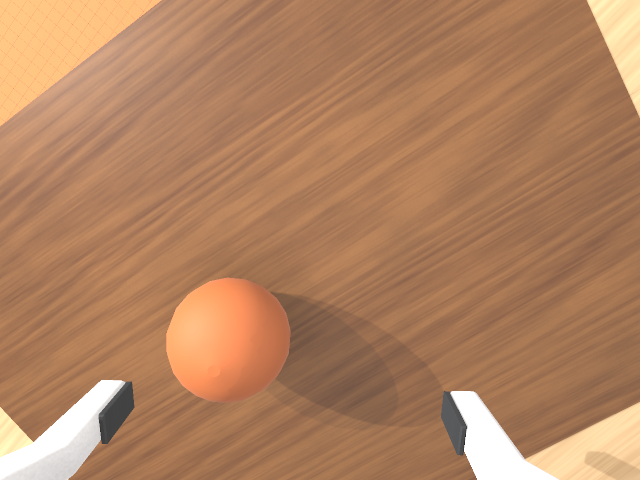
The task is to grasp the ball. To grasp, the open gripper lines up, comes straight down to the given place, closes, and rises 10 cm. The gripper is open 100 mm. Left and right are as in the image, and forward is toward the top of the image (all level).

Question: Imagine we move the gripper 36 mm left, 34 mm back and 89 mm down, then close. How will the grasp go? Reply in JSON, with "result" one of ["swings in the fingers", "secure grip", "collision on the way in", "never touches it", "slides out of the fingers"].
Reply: {"result": "secure grip"}
